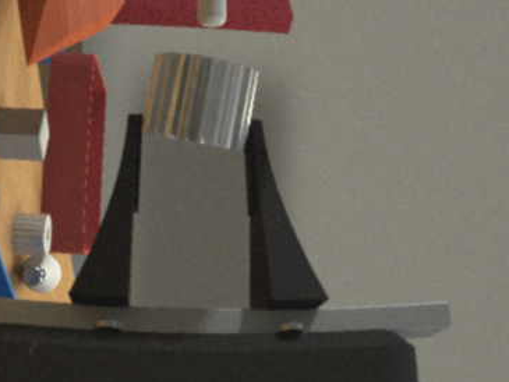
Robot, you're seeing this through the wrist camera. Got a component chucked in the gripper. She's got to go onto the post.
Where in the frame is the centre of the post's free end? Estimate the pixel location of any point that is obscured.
(211, 25)
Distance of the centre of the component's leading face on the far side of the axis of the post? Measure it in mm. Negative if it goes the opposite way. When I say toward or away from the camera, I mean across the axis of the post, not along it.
-0.4
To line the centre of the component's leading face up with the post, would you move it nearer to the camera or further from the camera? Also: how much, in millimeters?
0.4 mm further
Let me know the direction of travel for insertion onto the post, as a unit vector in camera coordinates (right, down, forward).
[0.04, -1.00, 0.01]
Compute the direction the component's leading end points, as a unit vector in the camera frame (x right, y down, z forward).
[0.19, -0.98, 0.01]
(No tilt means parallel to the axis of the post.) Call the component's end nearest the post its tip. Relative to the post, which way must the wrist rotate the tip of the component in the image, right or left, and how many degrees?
Left, 8 degrees
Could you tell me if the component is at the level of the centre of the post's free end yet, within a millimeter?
no
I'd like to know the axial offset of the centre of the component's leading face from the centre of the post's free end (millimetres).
9.8
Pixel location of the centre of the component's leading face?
(206, 64)
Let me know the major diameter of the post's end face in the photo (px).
18
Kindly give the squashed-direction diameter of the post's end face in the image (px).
4
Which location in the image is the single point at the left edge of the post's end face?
(201, 24)
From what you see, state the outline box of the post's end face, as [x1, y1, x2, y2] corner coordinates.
[201, 23, 220, 27]
